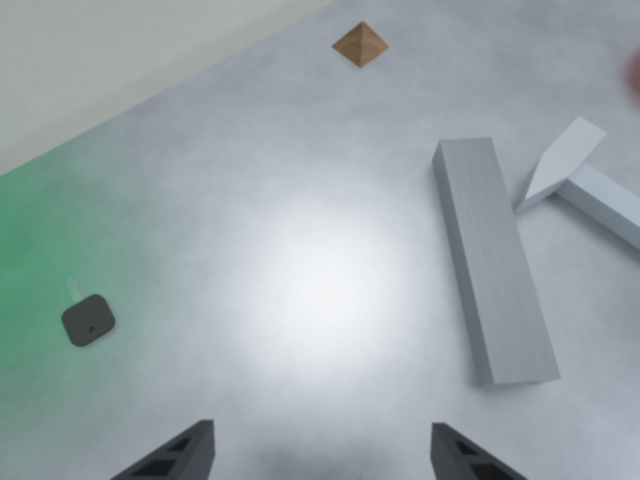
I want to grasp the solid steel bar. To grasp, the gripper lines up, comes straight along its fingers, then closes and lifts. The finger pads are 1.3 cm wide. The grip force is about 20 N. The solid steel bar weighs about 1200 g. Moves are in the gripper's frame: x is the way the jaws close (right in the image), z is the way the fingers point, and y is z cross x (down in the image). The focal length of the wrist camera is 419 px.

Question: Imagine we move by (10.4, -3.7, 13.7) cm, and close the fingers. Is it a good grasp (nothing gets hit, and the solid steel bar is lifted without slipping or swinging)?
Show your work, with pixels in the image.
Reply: Open fingertips: (428, 252) and (542, 253)
Their height above the table: 1.7 cm
Way in: clear.
The fingers overlap it by 1.4 cm from their tips.
Width at the pads: 3.8 cm
Once gripped, the pads press on it head-on.
Weight: about 1200 g
Center of mass: (485, 251)
The pads can hold that.
Answer: Yes
